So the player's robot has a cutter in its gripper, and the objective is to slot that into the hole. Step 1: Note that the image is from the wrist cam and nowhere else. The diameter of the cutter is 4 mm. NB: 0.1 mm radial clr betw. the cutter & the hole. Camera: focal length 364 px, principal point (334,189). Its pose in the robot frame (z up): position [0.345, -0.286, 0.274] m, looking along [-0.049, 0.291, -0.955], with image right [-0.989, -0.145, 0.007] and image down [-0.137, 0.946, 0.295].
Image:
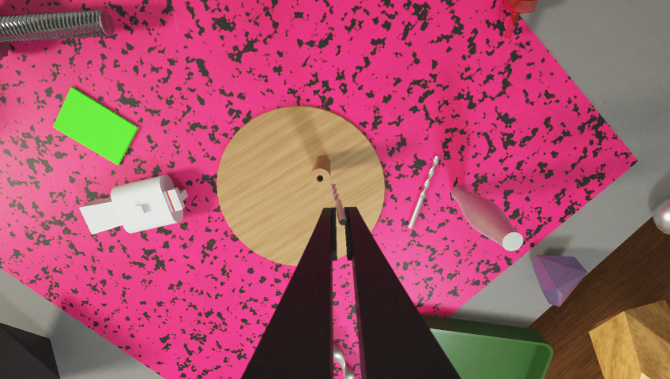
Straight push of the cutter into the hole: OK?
Not yet. Swing the cutter's tail end 4 deg to the left, pivoting on its leading end. Shift the cutter 9 mm to the left and 1 mm nearer to the camera. Then push it straight in.

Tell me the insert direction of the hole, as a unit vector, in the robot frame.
[0.00, 0.00, -1.00]

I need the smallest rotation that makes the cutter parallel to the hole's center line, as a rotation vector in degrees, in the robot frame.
[-1, 4, 0]
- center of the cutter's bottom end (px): (333,185)
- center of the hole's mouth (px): (320,178)
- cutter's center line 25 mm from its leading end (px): (336,197)
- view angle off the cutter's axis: 17 deg
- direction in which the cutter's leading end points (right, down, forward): [-0.08, -0.29, 0.95]
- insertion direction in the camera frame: [-0.01, -0.29, 0.96]
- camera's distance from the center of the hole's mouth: 23.9 cm
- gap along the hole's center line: 10 mm
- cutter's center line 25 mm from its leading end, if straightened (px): (333,197)
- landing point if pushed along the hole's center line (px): (333,180)
